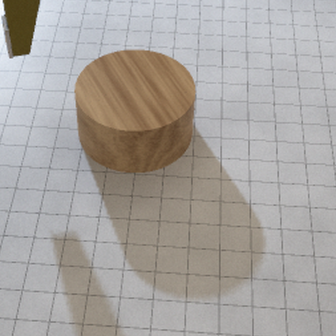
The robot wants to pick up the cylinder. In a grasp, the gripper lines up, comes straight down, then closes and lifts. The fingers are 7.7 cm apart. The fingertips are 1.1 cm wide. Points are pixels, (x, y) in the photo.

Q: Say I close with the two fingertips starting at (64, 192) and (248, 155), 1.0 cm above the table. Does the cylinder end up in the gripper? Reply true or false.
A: false
